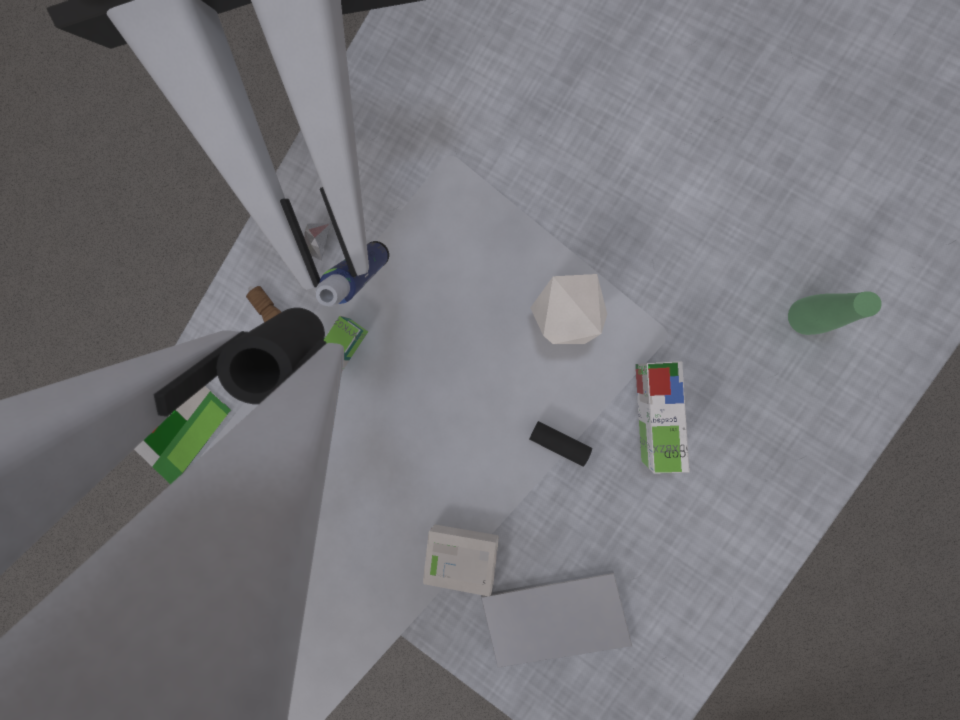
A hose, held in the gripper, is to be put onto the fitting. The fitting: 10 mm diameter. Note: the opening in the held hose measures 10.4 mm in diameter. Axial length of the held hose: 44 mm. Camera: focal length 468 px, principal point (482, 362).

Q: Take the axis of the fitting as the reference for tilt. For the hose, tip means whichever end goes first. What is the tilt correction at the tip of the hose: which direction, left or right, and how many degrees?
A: Right, 7°
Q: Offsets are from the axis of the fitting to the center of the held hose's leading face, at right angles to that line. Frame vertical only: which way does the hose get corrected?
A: Toward the top
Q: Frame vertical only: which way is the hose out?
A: Toward the bottom
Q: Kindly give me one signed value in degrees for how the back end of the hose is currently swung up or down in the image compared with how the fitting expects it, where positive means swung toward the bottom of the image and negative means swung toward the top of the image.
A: -6°
